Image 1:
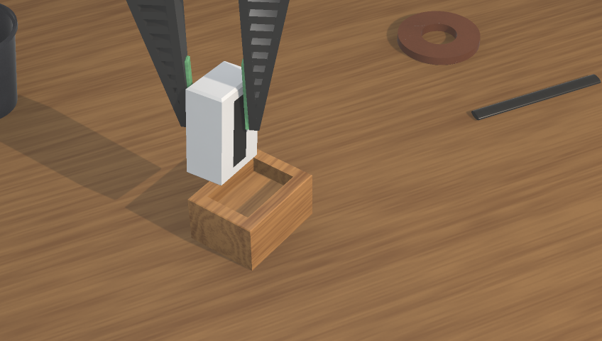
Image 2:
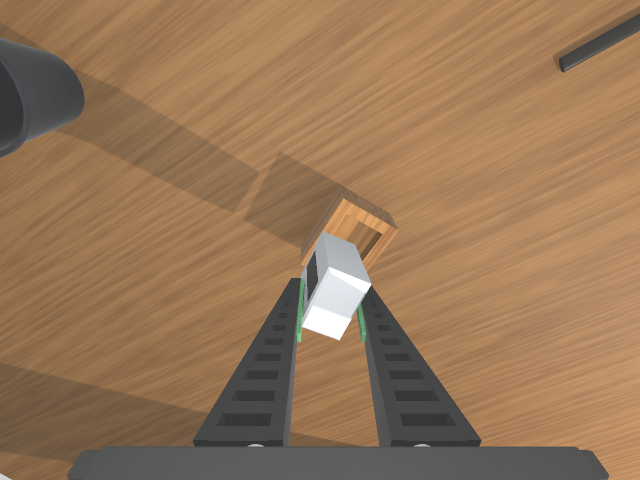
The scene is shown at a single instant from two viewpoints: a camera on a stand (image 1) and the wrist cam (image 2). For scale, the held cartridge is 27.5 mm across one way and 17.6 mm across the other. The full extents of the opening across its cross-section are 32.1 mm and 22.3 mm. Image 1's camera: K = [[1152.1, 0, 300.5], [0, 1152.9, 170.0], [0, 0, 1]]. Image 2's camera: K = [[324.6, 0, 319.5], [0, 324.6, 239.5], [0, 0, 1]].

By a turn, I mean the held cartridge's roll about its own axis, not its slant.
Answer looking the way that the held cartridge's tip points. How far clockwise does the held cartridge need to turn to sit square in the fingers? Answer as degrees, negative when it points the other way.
-24.9

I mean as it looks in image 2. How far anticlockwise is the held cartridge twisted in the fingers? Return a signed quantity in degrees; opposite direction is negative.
-24.9

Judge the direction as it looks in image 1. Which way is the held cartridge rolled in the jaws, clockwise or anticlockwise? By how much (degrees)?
24.9 degrees clockwise

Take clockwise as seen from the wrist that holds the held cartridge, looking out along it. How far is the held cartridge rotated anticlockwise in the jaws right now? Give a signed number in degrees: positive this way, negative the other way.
-24.9
